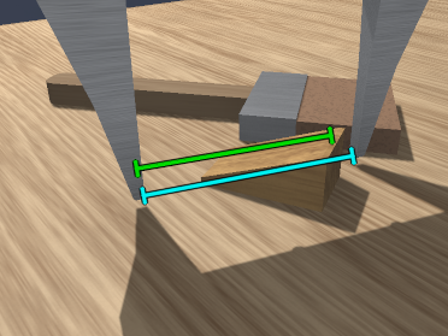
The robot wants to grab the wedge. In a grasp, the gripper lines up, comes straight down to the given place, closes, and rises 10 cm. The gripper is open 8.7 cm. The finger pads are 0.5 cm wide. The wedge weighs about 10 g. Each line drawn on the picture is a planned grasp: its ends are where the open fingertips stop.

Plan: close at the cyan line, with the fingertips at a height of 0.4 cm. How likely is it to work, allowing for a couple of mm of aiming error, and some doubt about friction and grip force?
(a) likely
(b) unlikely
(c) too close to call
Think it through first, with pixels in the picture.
Open fingertips: [143, 195] and [352, 155]
Way in: clear.
The fingers overlap it by 1.5 cm from their tips.
Width at the pads: 4.1 cm
Once gripped, the pads press on it about 20° from head-on.
Weight: about 10 g
Center of mass: [286, 166], 0.4 cm horizontally from the middle of where it's gripped
The pads can hold that.
Answer: a
